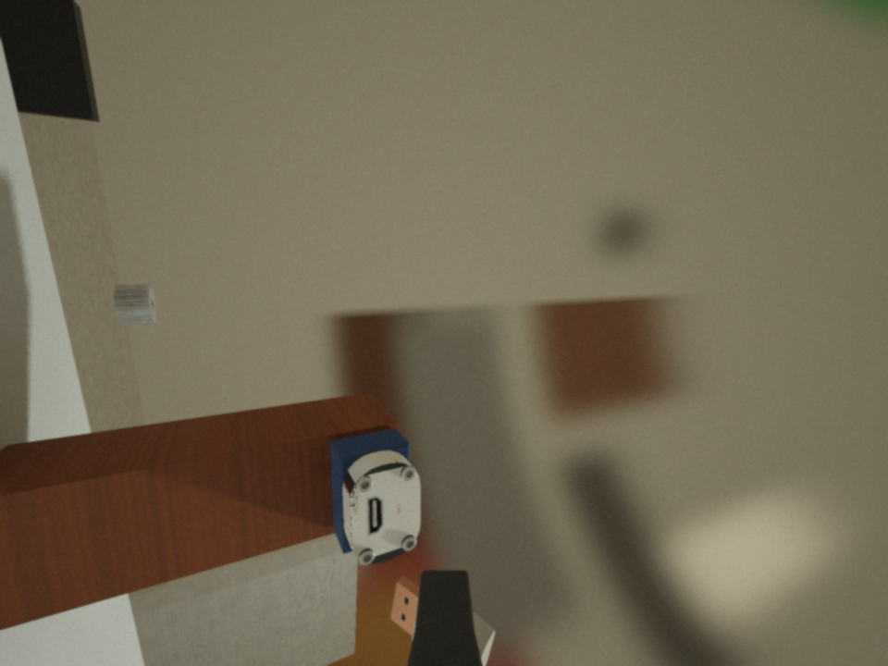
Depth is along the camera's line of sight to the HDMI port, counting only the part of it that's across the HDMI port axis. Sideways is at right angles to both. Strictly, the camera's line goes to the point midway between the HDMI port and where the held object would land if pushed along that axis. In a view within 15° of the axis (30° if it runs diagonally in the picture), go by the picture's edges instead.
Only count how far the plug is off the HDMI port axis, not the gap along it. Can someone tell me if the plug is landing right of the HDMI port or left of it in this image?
It's landing left of it.
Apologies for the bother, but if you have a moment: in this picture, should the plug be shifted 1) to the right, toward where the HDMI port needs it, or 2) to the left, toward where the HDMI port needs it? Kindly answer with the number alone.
1
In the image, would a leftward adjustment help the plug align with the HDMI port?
No
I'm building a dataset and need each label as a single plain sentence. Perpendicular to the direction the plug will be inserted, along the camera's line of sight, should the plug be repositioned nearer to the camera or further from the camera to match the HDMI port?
It should be repositioned further from the camera.
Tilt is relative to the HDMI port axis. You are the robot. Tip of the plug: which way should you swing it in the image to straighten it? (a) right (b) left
a
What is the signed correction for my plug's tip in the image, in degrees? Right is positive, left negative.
23°
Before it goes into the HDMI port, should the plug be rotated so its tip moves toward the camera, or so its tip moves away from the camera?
It should be rotated so its tip moves away from the camera.
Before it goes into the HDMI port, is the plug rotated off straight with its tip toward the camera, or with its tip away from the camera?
It's rotated with its tip toward the camera.
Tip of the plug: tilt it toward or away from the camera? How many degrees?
Away, 25°
